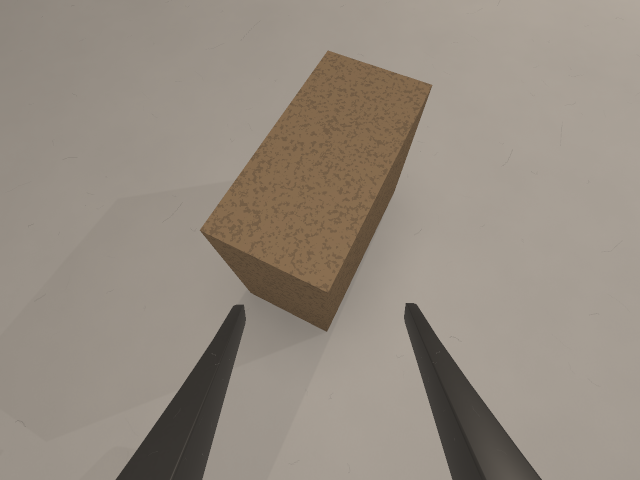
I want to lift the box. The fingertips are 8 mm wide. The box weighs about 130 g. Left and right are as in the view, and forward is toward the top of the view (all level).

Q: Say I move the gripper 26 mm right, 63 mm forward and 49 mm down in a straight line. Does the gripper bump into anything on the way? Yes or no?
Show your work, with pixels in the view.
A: Path of the gripper's tip: (324, 311) to (370, 214)
Height above the table: 87 mm to 37 mm
After 21 mm, a finger hits the box at (269, 272).
Answer: Yes
